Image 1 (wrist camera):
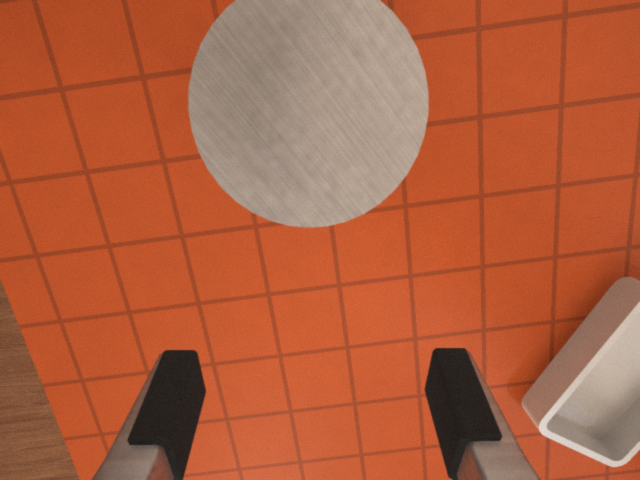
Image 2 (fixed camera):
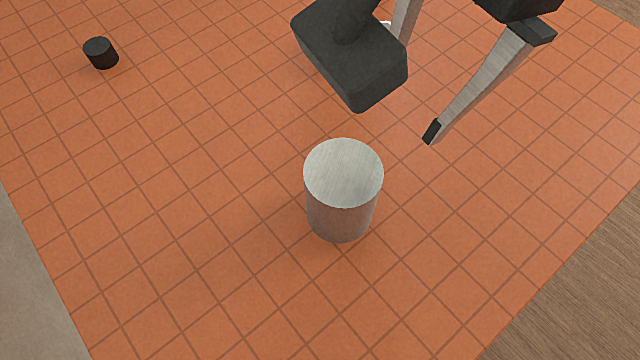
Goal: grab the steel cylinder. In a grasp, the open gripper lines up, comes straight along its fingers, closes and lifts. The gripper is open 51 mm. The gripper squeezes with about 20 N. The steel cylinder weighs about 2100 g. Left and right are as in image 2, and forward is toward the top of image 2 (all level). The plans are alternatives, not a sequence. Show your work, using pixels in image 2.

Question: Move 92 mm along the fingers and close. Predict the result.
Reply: Open fingertips: [352, 161] and [384, 202]
Their height above the table: 31 mm
Way in: clear.
The fingers overlap it by 23 mm from their tips.
They meet a corner or a slope.
That's too steep for friction to hold.
Answer: It slips out as the fingers close.

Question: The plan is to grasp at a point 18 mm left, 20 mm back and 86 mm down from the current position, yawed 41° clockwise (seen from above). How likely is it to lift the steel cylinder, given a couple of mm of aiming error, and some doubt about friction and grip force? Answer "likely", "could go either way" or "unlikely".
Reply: Open fingertips: [368, 212] and [373, 163]
Their height above the table: 33 mm
Way in: a finger hits the steel cylinder at [378, 194].
Answer: unlikely
